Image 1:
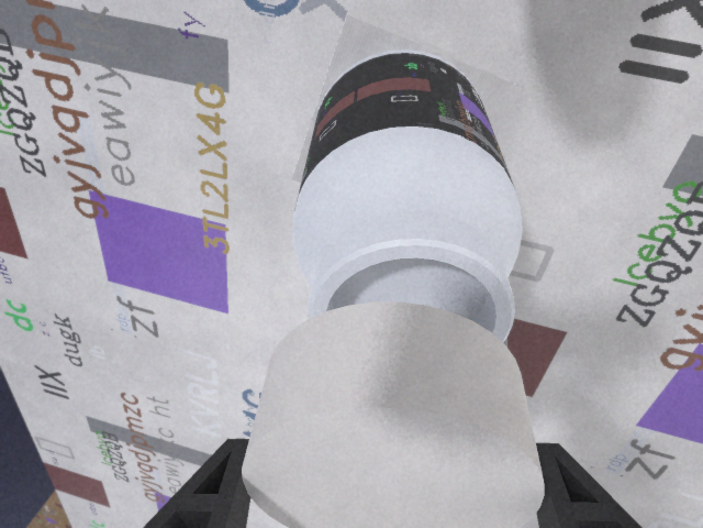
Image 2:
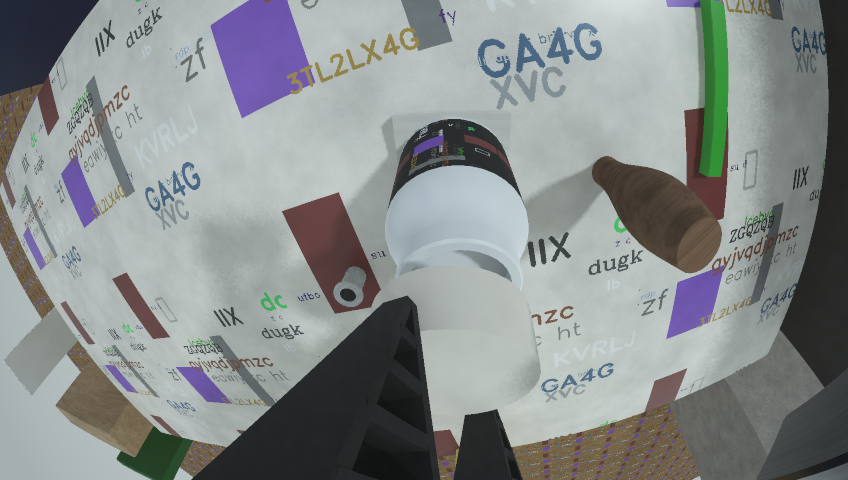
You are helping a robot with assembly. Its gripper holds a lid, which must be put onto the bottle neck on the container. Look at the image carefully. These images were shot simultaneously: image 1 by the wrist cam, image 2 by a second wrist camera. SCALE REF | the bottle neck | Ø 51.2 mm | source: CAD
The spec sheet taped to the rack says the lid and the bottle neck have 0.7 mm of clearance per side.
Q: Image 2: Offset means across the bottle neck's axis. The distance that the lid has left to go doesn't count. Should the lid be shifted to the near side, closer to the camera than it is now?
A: No
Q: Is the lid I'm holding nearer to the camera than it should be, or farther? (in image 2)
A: It's nearer than it should be.
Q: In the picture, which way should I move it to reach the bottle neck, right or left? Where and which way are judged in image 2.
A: right
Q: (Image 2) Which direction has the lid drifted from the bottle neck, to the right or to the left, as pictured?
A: It has drifted to the left.
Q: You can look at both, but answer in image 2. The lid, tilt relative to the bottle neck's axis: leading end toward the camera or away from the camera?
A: away
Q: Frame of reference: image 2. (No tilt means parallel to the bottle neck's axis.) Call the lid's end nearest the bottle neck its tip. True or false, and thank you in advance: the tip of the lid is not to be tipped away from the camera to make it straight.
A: True
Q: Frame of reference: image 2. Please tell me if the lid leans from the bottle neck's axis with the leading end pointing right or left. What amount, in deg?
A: 0.9° right
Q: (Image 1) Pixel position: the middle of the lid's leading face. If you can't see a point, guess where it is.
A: (391, 390)
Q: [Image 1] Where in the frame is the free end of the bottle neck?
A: (409, 323)
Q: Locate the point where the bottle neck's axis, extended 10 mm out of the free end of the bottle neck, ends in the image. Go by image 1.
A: (411, 354)
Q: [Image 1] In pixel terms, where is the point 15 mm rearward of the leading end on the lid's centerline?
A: (389, 453)
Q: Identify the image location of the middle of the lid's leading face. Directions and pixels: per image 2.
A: (450, 323)
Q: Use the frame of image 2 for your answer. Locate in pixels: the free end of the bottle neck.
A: (459, 289)
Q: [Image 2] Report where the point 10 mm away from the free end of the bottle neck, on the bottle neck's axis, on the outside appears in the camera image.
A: (459, 309)
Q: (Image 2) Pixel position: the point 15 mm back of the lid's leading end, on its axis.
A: (449, 359)
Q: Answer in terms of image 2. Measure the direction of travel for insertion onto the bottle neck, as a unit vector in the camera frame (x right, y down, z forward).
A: [0.05, -0.64, 0.77]
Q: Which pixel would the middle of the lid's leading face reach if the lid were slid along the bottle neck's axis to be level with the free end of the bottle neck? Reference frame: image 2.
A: (450, 283)
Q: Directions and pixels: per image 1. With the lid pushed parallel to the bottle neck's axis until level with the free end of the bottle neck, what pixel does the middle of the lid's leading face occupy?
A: (390, 328)
